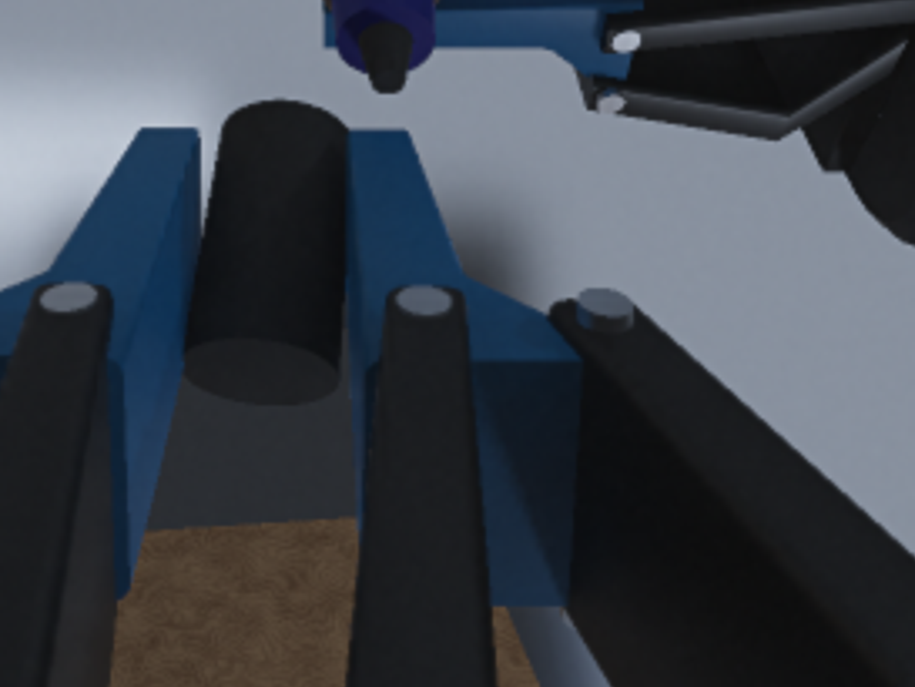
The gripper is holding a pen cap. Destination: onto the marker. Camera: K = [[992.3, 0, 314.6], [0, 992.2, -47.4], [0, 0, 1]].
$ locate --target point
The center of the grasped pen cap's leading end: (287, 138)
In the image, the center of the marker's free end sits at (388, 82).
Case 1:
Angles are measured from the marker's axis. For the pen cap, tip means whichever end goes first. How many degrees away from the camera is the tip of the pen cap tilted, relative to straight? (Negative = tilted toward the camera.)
-5.1°
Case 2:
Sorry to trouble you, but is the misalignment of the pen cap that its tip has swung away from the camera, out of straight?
No
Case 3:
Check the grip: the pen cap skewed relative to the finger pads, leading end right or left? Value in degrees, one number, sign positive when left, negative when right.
-4.1
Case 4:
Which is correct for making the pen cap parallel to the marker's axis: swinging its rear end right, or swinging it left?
Right
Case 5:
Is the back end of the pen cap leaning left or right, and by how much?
Left, 4.2°
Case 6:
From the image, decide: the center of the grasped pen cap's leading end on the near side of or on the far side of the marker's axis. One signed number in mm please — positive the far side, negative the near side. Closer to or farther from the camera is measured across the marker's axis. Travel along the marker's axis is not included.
+10
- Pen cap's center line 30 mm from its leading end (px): (262, 347)
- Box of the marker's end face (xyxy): [371, 70, 405, 94]
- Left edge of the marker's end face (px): (370, 82)
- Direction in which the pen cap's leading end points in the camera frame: [0.08, -0.70, 0.71]
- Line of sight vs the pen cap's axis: 55.7°
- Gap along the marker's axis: 1 mm
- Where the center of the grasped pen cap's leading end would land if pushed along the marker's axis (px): (287, 132)
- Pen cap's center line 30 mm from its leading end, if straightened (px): (279, 337)
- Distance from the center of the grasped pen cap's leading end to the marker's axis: 17 mm
